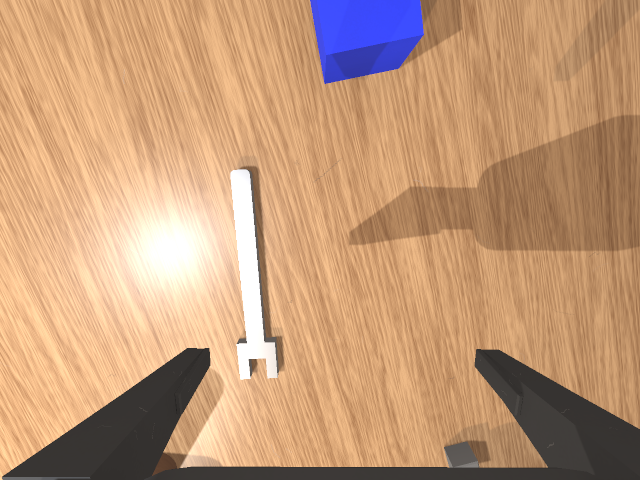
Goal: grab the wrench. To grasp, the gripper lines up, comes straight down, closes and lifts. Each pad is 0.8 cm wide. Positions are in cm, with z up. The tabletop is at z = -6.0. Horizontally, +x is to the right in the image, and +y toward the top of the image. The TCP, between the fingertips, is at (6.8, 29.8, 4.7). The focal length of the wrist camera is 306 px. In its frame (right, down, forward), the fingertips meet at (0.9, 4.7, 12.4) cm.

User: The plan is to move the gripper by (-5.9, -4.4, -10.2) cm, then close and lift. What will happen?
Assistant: It's held firmly, and lifts cleanly.

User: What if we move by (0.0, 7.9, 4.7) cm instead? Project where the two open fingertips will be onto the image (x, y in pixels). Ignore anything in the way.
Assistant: (99, 135) and (631, 139)

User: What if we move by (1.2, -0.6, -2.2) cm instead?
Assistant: (252, 340) and (475, 341)
